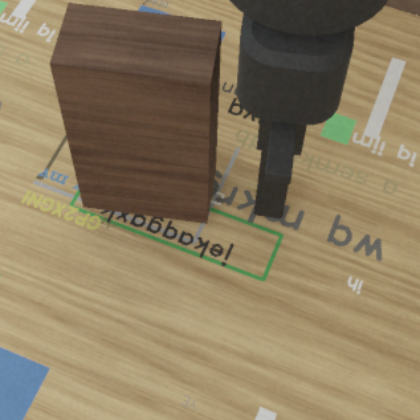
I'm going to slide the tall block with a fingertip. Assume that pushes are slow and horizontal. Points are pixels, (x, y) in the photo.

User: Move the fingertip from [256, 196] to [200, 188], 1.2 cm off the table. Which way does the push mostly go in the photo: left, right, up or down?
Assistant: left

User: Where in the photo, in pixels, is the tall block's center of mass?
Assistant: [144, 124]

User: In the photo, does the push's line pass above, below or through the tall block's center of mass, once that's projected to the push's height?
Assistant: Through it

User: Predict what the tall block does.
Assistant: It slides along with almost no turn.
